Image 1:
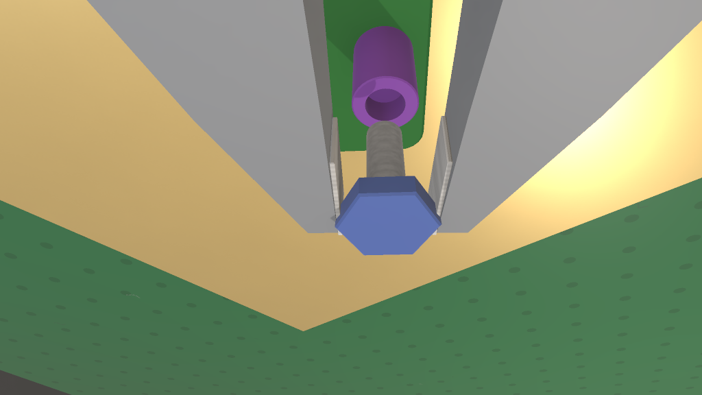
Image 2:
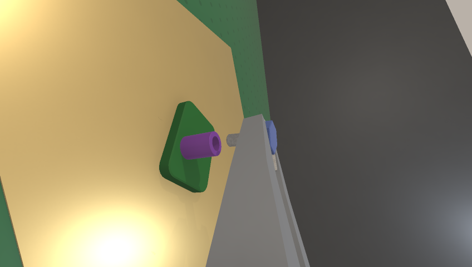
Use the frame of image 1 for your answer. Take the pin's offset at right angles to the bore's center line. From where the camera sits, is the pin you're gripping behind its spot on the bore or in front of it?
Behind
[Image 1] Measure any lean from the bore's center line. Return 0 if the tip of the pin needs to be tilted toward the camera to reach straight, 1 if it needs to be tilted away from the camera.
0
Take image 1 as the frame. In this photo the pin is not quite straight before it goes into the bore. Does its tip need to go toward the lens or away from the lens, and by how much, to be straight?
Toward the lens, 5°
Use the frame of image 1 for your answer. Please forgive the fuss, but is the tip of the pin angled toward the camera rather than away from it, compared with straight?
No
